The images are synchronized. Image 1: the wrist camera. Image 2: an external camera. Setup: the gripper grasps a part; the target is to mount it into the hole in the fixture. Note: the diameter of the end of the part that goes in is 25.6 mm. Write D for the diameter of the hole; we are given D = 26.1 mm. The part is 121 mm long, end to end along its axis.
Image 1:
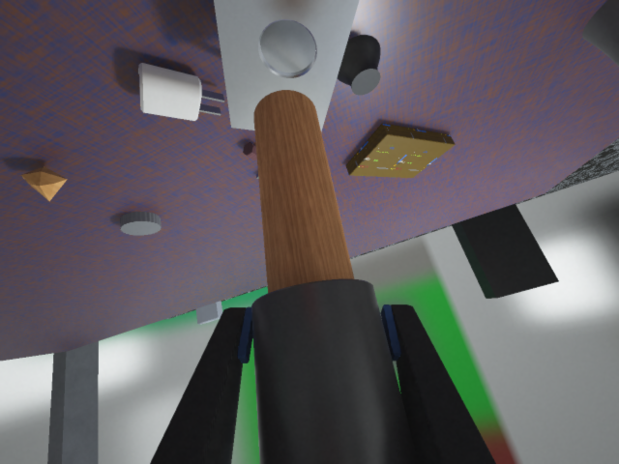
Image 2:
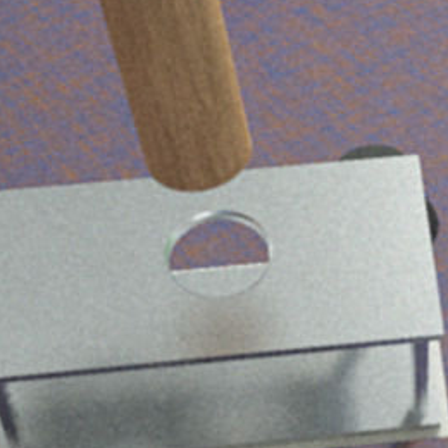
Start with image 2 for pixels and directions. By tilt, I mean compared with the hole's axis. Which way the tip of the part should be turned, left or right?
It should be turned to the left.
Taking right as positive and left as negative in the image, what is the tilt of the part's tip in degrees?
4°
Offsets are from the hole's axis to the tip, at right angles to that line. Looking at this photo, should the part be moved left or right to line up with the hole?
It should be moved right.
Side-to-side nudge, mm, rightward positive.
1.3 mm
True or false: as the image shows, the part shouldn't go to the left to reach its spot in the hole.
True
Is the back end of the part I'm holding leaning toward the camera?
No.
